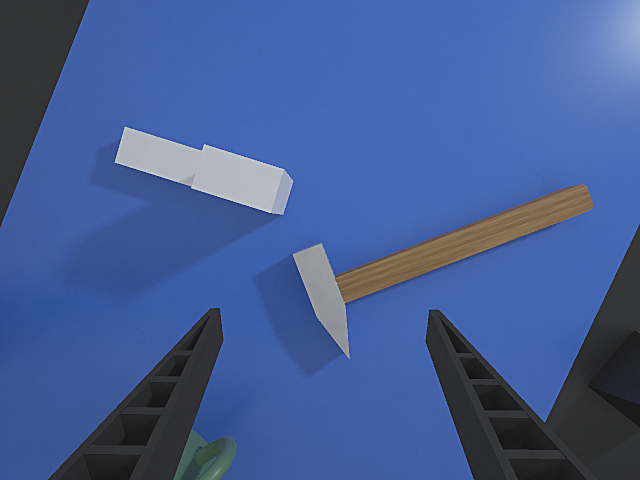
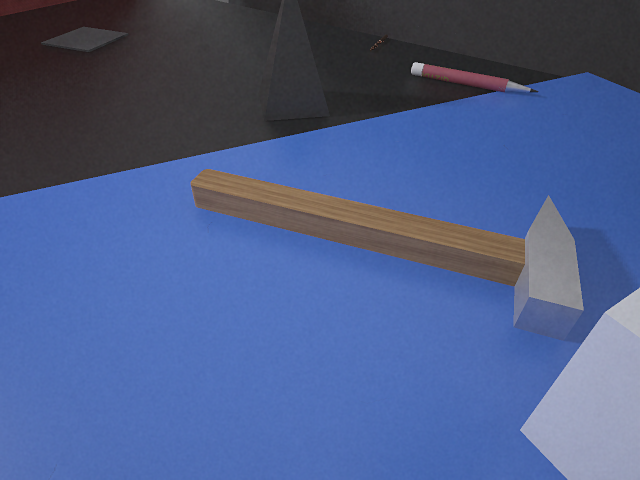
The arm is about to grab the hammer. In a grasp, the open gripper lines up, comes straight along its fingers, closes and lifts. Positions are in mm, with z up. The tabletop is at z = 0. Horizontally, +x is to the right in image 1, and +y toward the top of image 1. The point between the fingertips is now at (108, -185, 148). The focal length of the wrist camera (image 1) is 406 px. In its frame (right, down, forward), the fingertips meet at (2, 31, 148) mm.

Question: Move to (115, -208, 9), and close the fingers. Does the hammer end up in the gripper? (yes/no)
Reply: yes

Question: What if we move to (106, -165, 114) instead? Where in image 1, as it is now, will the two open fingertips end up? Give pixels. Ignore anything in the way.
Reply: (235, 262) and (404, 263)

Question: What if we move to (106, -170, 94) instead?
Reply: (245, 267) and (397, 268)

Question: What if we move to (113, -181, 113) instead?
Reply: (253, 296) and (420, 297)
